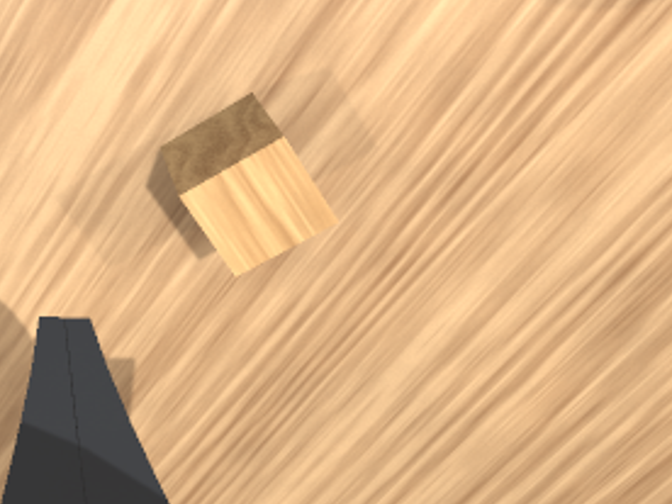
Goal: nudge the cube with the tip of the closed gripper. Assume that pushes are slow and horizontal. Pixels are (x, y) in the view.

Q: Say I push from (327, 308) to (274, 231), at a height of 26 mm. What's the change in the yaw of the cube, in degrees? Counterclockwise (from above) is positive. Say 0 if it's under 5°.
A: 0

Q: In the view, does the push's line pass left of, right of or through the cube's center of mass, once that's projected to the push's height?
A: Through it

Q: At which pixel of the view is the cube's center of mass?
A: (244, 182)

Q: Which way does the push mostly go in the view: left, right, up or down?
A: up
